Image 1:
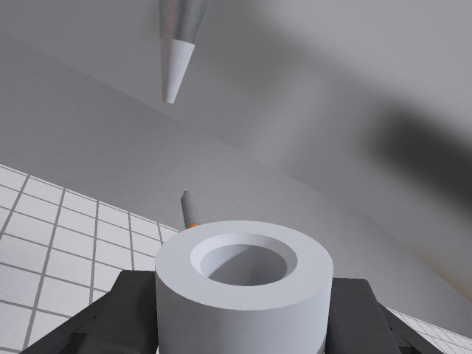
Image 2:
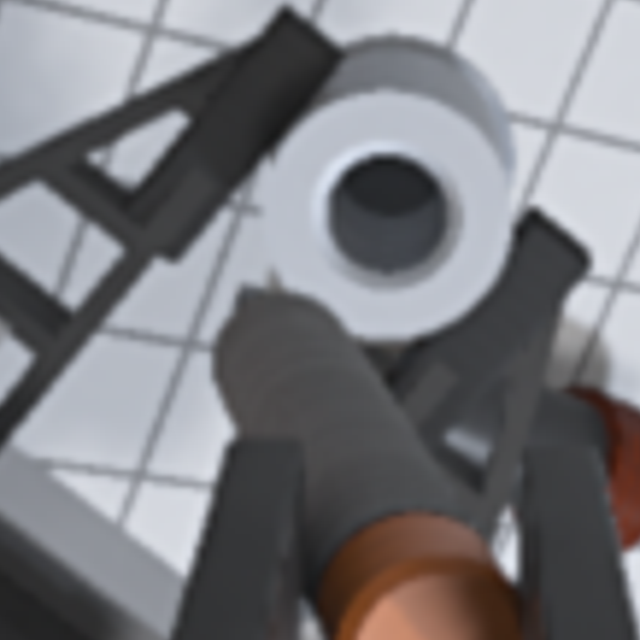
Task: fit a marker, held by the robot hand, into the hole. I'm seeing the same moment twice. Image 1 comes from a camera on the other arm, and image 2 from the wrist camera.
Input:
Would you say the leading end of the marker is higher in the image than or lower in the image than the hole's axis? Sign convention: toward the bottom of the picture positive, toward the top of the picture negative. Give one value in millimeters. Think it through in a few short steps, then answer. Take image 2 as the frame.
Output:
Leading end at [243, 288], hole at [386, 216]
Gap along the axis ≈ 23.9 mm
Pushed straight in, it lands at [260, 238]
Its miss has a component of 22.9 px toward the bottom of the picture
Scale that way ≈ 9.36 px/mm
Offset = 22.9 / 9.36 = 2.4 mm
So: 2.4
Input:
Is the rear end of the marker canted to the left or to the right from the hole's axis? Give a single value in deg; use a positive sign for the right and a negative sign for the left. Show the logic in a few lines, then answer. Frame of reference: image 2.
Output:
Leading end at [243, 288]
50 mm back along its center line: [327, 445]
If it were straight, that would be at [195, 433]
The difference has a component of 130.9 px to the right
At about 13.08 px/mm, that's 130.9 / 13.08 = 10.0 mm
Its rear end leans asin(10.0 / 50) = 12° that way, so its leading end points to the left
So: 12
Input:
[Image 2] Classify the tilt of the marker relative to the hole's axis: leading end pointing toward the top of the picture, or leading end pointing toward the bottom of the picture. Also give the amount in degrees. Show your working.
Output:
Leading end at [243, 288]
50 mm back along its center line: [327, 445]
If it were straight, that would be at [195, 433]
The difference has a component of 14.9 px toward the bottom of the picture
At about 12.59 px/mm, that's 14.9 / 12.59 = 1.2 mm
Its rear end leans asin(1.2 / 50) = 1° that way, so its leading end points toward the top of the picture
So: 1 deg up
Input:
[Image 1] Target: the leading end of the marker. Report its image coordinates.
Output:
[167, 102]
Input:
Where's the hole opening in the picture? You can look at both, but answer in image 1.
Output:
[243, 256]
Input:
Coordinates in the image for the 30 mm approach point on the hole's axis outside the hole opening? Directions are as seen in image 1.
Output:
[250, 45]
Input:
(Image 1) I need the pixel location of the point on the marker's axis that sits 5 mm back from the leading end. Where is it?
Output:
[175, 55]
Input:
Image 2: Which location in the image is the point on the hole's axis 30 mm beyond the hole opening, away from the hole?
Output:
[380, 278]
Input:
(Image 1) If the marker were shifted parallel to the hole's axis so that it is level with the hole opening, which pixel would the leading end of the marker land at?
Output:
[173, 293]
